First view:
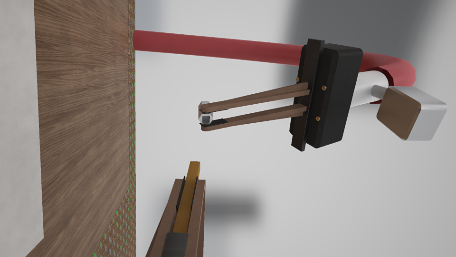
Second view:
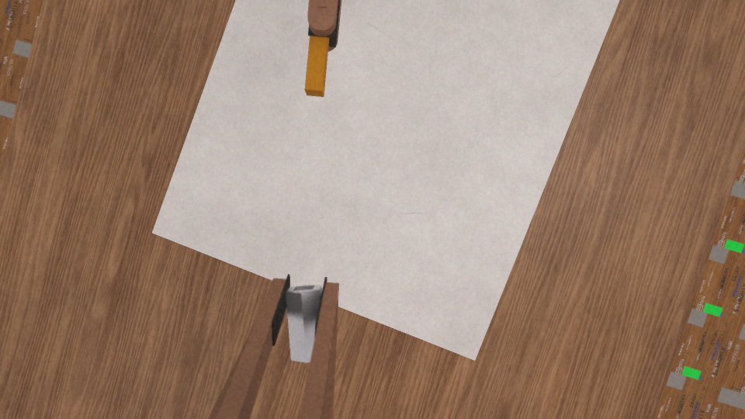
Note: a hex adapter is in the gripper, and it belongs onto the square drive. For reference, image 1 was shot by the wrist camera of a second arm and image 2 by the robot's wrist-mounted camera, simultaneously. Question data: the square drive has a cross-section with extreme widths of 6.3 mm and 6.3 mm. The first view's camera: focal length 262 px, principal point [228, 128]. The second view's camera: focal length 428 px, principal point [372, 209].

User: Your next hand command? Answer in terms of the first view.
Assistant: Tilt the hex adapter's tail end 8° to the right and 7° further from the camera, pivoting on its leading end. Shift the hex adapter 0.7 mm to the left and 2.9 mm further from the camera. Then push it straight on.
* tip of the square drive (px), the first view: [195, 165]
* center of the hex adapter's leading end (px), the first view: [205, 119]
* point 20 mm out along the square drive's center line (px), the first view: [198, 149]
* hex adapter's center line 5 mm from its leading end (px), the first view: [205, 116]
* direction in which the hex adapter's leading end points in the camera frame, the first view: [0.10, 0.56, -0.82]
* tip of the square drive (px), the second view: [314, 93]
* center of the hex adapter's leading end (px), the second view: [304, 287]
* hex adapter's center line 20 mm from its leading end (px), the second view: [308, 345]
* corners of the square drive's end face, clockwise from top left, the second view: [304, 89], [322, 90], [324, 97], [306, 95]
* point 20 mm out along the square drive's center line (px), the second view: [309, 148]
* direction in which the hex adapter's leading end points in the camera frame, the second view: [-0.07, -1.00, -0.03]
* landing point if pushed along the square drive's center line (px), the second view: [321, 92]
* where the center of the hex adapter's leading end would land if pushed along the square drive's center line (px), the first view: [197, 162]
